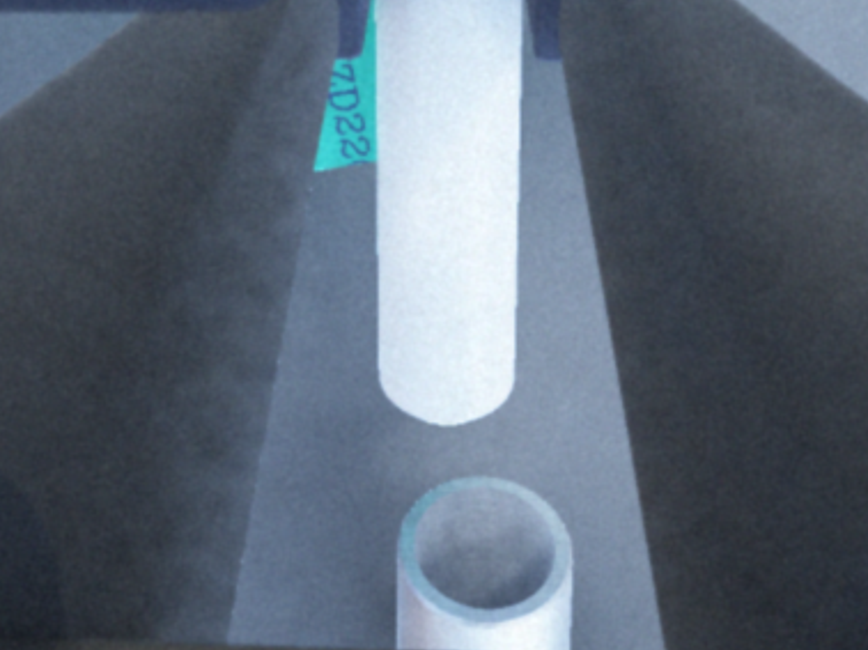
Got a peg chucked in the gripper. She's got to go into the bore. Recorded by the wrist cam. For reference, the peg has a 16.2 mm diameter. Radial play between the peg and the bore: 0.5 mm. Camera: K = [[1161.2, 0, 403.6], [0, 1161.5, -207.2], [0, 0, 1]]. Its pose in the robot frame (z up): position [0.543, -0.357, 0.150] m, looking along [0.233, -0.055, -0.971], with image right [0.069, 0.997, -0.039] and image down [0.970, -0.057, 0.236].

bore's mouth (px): (484, 544)
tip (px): (446, 385)
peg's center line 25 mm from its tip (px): (447, 202)
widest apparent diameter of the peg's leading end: 100 px
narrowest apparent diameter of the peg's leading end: 73 px
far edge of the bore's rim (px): (483, 487)
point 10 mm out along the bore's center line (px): (485, 476)
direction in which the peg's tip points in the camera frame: [0.00, 0.97, 0.24]
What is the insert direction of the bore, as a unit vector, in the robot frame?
[1.00, -0.07, 0.00]
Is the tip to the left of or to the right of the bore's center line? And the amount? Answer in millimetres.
4.8 mm left
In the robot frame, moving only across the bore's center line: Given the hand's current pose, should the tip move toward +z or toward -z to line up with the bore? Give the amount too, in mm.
3.6 mm +z
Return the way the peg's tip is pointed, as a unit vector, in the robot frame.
[1.00, -0.07, 0.00]
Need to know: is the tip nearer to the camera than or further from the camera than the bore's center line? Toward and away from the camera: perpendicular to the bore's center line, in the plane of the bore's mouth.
further
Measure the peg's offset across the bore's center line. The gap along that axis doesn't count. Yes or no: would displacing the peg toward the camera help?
Yes
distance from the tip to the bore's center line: 6.0 mm
